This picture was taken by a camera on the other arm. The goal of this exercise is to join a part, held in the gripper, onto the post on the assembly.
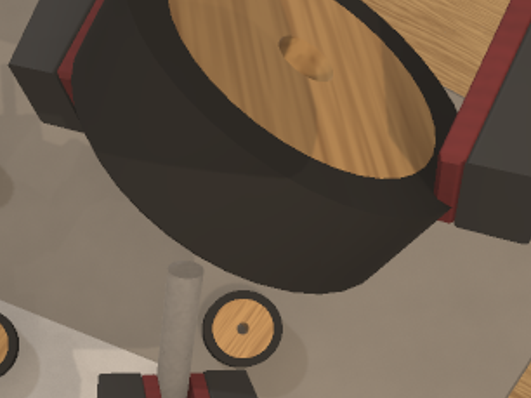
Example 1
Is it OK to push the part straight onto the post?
Not yet. Swing the part's rear end 27 deg left and 13 deg to the far side, pivoting on its leading end. Shift the part 3.8 mm left and 9.5 mm to the far side. Then slide it straight on.
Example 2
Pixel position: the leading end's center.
[234, 148]
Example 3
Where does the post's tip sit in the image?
[185, 269]
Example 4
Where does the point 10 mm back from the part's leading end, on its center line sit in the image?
[292, 75]
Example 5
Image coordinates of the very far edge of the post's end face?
[187, 260]
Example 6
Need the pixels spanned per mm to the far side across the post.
3.8
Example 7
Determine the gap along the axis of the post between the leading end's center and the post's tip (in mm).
21.1
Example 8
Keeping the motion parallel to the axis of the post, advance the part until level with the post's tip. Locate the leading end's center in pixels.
[210, 311]
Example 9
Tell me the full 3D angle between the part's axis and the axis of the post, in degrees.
30
